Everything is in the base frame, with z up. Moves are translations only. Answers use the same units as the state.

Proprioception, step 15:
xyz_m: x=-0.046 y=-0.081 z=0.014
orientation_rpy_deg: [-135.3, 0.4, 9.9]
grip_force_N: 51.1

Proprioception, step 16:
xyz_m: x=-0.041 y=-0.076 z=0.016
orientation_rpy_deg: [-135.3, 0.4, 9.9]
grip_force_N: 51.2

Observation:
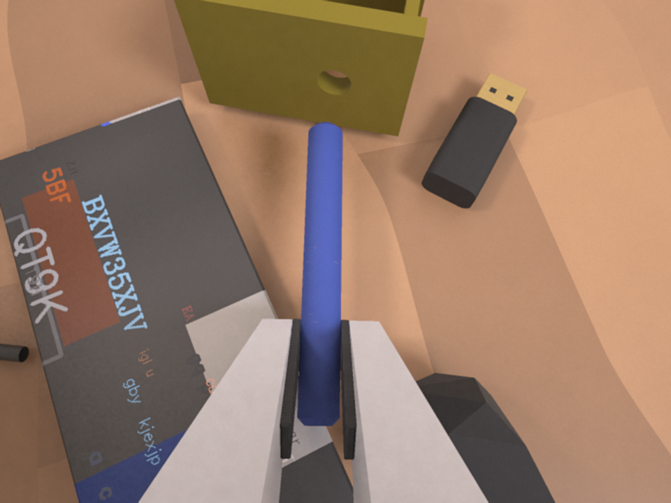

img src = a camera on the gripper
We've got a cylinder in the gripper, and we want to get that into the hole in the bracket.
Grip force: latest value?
51.2 N
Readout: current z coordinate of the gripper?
0.016 m
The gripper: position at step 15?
x=-0.046 y=-0.081 z=0.014
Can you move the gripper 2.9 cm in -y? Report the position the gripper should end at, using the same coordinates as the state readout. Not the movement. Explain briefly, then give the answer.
Now at x=-0.041 y=-0.076 z=0.016
Move by x=0.000 y=-0.029 z=0.000
x: -0.041 + 0.000 = -0.041
y: -0.076 - 0.029 = -0.105
z: 0.016 + 0.000 = 0.016
So: x=-0.041 y=-0.105 z=0.016
